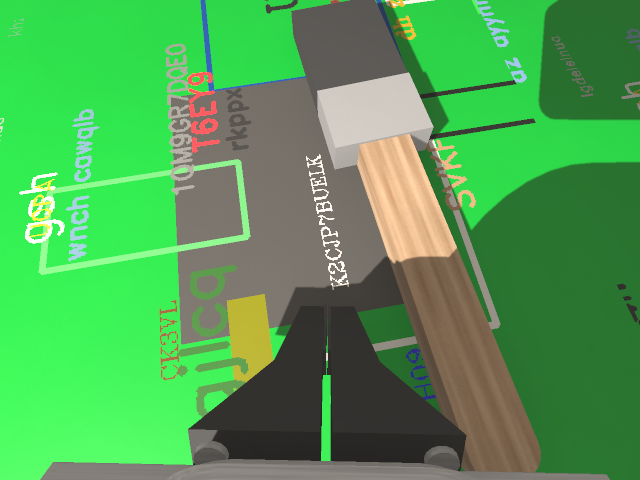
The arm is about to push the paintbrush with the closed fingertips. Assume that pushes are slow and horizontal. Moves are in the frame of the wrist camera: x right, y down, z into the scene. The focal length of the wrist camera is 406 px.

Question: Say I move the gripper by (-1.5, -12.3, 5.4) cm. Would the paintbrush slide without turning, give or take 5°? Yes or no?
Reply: Yes
